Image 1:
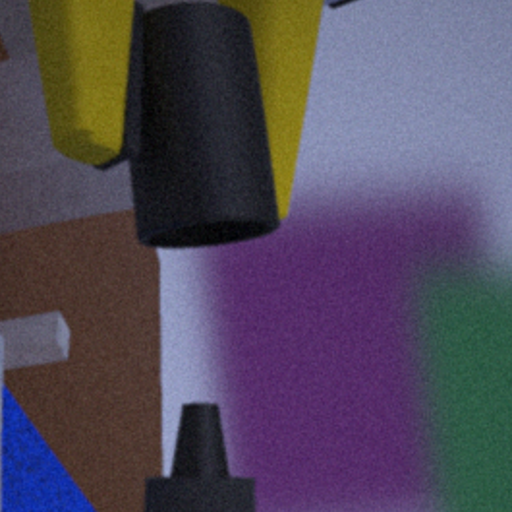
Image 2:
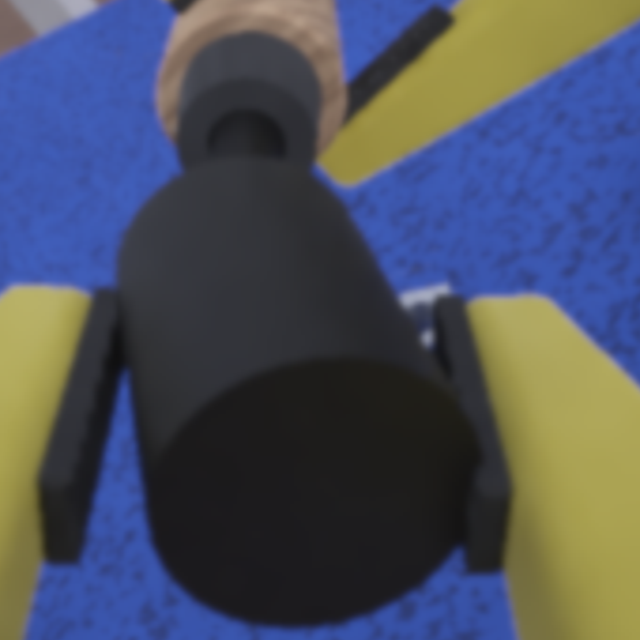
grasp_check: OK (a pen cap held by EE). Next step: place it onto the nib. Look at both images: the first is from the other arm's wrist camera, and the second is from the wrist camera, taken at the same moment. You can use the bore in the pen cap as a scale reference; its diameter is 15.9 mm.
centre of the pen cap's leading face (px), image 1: [208, 235]
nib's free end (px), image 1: [200, 404]
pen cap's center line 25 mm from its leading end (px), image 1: [187, 61]
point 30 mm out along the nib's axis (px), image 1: [200, 182]
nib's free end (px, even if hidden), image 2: [242, 182]
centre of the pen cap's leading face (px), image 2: [240, 271]
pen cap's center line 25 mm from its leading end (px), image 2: [303, 459]
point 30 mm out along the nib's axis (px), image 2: [227, 349]
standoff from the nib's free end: 21.7 mm
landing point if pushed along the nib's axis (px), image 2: [249, 162]
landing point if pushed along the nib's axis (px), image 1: [208, 403]

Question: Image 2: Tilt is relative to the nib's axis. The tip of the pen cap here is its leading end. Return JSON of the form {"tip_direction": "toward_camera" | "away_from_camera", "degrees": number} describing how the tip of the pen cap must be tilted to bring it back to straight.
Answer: {"tip_direction": "toward_camera", "degrees": 2}

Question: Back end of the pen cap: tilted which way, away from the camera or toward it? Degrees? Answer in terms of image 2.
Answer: Toward the camera, 2°

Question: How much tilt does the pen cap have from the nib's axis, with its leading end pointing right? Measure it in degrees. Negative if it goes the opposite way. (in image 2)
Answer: -10

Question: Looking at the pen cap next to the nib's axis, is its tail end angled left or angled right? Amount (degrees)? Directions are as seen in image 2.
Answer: right, 10 deg

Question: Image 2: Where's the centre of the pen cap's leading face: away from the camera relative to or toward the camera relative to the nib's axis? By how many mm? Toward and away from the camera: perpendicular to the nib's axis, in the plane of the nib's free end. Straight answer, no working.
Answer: toward, 2.0 mm

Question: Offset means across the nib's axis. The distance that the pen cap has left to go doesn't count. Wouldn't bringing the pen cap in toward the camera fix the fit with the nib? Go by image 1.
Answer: No

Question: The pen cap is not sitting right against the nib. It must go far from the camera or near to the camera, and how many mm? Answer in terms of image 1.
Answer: Far from the camera, by 1.7 mm.

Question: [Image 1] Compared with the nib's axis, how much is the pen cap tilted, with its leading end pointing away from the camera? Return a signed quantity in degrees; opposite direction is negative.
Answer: 8
